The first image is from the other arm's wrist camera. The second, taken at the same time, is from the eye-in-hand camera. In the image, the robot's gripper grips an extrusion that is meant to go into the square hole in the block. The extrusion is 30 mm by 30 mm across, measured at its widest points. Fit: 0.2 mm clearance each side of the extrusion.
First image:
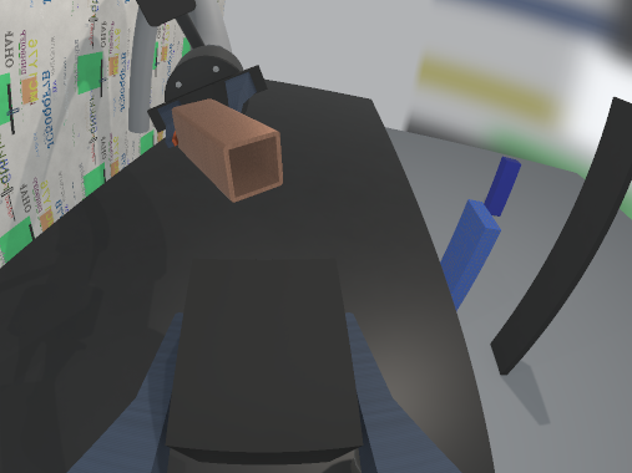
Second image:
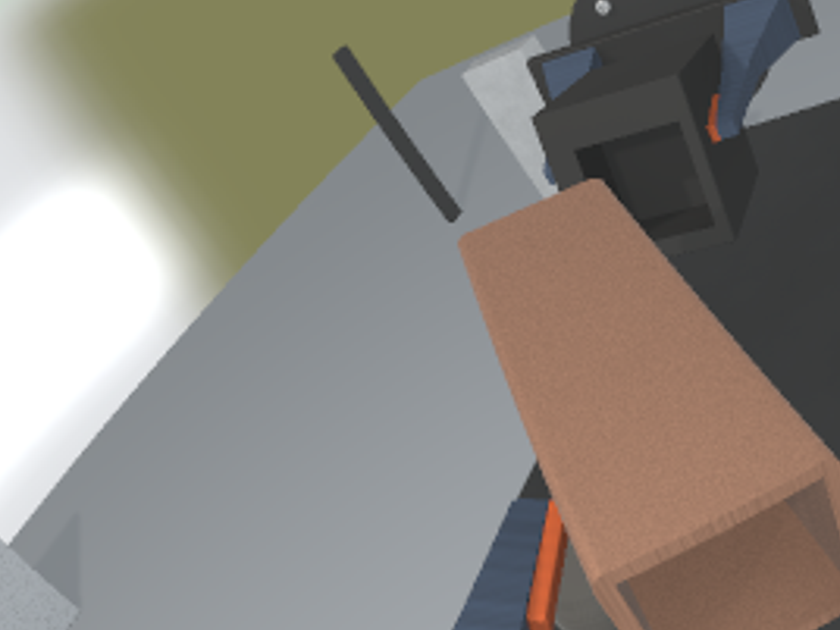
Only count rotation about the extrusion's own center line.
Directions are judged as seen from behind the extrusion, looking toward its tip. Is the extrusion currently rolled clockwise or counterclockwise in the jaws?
Counterclockwise
